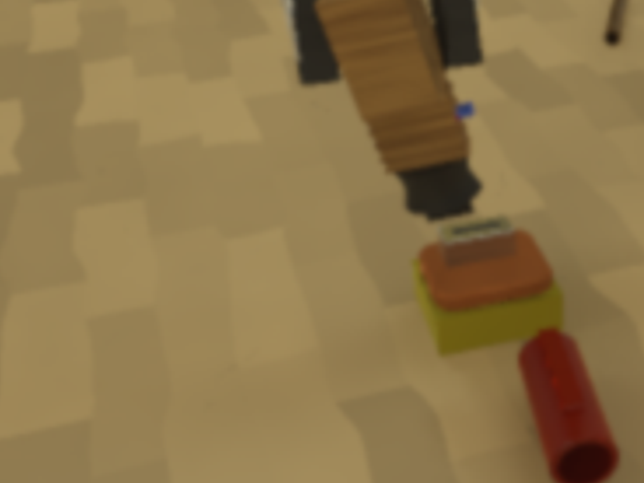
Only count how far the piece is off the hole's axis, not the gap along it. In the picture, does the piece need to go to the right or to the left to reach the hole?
It needs to go to the right.
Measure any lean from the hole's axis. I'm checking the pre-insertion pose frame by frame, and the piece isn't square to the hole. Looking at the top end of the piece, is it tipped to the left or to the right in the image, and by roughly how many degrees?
To the left, about 13°
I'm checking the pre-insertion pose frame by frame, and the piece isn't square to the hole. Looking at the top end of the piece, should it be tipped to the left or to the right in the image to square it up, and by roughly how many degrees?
To the right, about 13°
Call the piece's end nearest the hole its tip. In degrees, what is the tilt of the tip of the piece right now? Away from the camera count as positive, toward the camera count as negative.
+3°
